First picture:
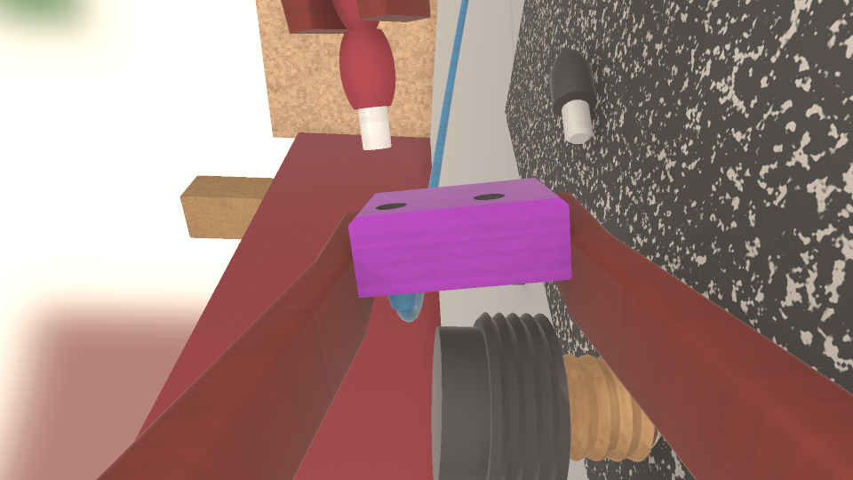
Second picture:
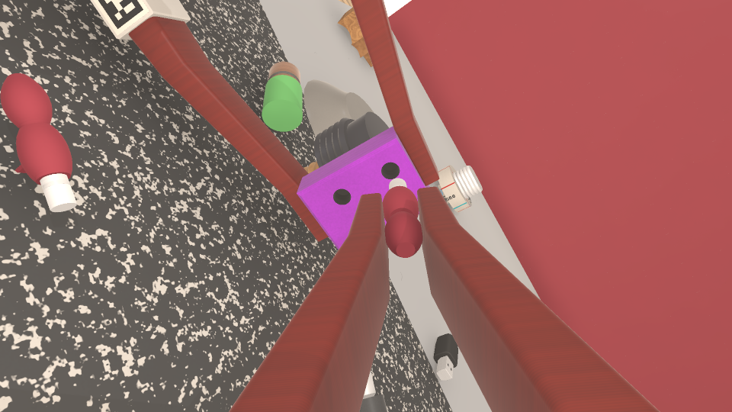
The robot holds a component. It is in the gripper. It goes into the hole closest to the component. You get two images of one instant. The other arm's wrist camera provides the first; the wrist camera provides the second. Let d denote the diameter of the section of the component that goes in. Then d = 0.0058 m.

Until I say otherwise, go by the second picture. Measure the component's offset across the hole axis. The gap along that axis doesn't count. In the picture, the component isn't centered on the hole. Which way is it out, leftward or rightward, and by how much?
Rightward, 2 mm
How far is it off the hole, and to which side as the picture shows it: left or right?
2 mm to the right
